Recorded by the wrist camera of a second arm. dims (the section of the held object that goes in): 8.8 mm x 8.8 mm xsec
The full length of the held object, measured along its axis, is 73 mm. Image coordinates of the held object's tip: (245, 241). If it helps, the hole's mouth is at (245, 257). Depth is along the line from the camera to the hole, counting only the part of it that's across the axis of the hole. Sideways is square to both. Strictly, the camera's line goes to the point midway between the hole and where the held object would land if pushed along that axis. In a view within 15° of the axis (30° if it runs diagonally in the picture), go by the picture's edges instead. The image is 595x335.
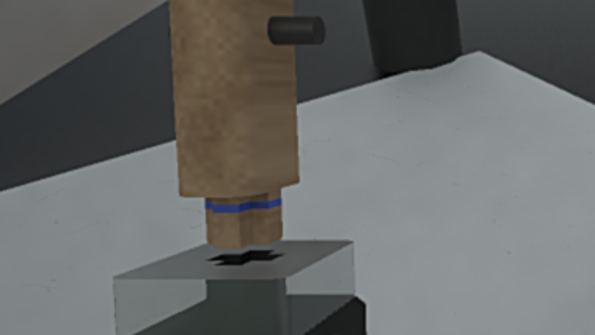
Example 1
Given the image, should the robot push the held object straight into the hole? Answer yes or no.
Yes. It's lined up and straight, so push it straight in.
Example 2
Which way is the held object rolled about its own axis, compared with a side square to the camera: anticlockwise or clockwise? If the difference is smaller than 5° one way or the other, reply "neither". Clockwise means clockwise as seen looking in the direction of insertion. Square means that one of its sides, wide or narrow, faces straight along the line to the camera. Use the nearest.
Clockwise
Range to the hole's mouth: 11.5 cm
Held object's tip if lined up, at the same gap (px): (245, 241)
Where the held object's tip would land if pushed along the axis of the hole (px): (246, 257)
